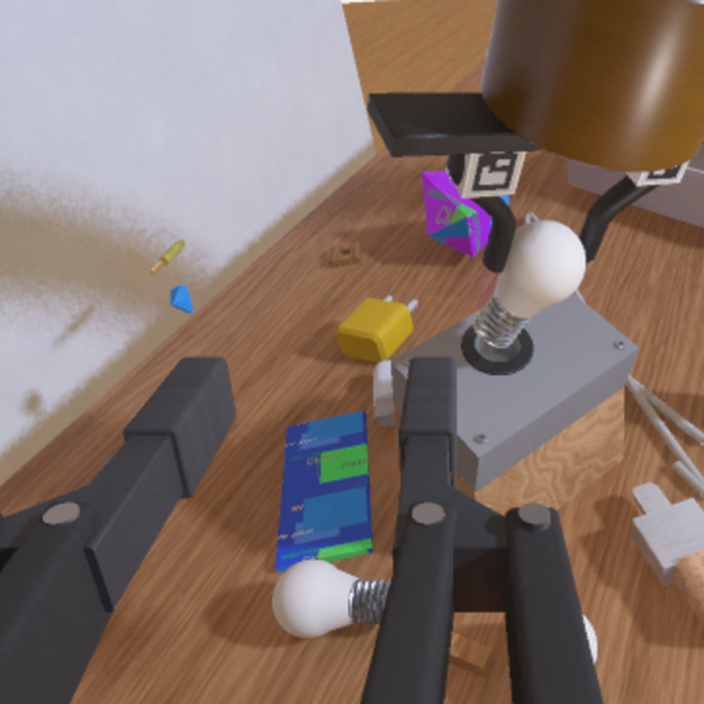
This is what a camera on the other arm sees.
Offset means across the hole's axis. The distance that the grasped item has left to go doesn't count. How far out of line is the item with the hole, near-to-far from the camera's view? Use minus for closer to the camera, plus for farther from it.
-4.9 mm
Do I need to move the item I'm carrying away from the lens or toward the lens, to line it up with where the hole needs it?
I need to move it away from the lens.
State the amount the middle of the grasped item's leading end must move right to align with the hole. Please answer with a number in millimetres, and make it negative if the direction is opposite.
+2.8
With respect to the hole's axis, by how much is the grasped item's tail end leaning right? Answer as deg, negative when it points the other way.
+25
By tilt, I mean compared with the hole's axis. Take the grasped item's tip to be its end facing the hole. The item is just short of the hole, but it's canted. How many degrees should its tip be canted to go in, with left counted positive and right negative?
-25°
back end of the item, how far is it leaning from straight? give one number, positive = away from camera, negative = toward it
+14°
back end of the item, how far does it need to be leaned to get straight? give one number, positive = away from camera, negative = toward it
-14°
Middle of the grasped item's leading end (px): [491, 333]
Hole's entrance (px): [497, 344]
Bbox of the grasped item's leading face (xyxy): [473, 318, 508, 348]
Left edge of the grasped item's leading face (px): [474, 324]
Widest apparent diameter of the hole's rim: 45 px
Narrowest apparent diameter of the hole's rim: 34 px
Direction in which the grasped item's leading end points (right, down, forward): [-0.48, 0.66, 0.58]
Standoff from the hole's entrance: 11.9 mm
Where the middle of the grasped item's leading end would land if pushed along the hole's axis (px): [489, 353]
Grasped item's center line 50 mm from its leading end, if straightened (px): [503, 232]
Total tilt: 28°
